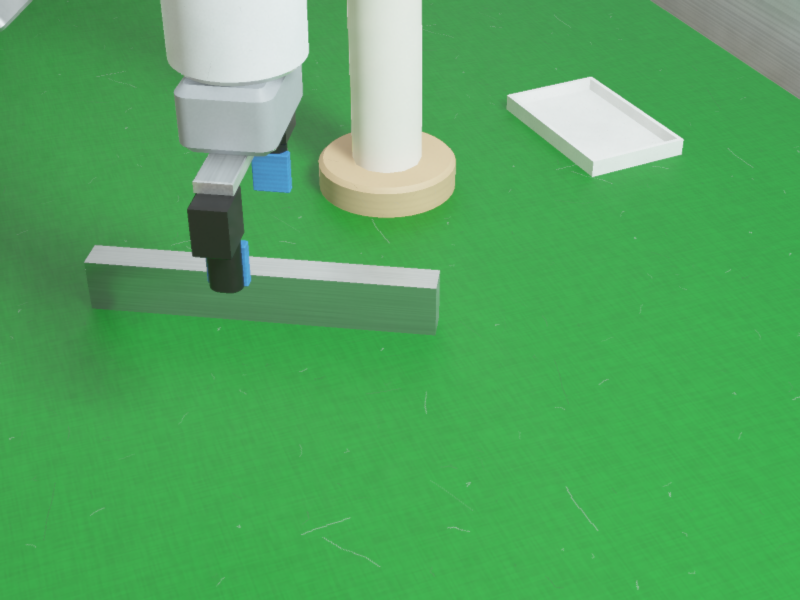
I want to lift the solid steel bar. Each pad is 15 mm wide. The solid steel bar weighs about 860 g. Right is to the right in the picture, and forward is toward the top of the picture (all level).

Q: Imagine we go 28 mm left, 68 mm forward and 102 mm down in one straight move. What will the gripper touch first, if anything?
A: The solid steel bar
